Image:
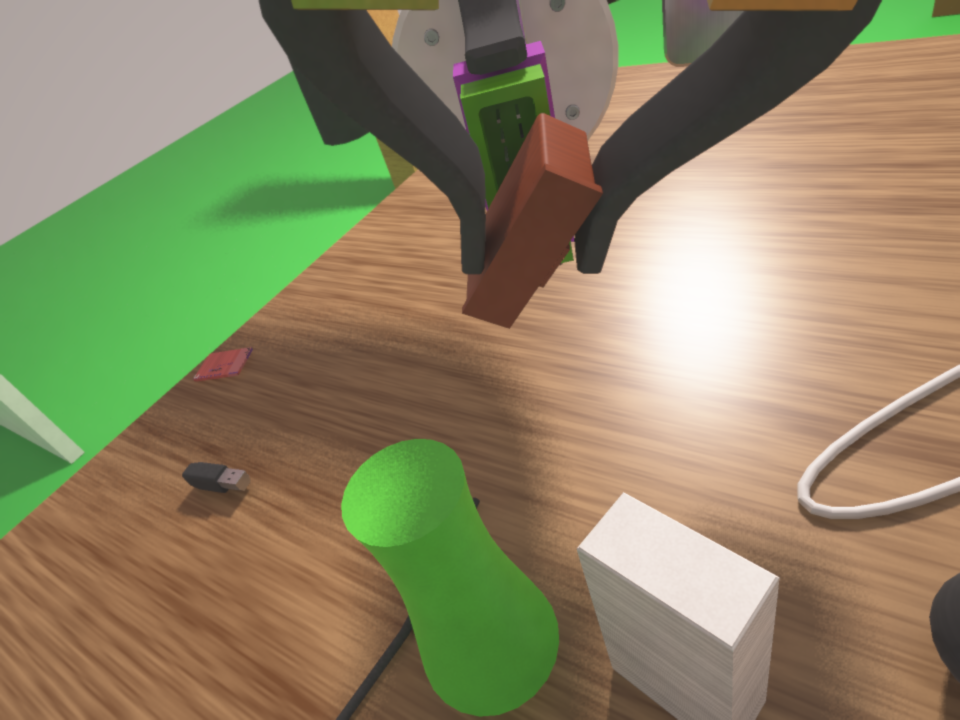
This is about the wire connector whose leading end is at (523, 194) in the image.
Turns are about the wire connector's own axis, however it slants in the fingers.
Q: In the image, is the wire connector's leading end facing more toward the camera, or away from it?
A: away
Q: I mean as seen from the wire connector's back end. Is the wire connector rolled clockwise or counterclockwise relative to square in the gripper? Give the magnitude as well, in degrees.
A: 23.0 degrees clockwise
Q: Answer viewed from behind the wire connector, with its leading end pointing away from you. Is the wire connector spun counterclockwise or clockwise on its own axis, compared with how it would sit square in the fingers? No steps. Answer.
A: clockwise
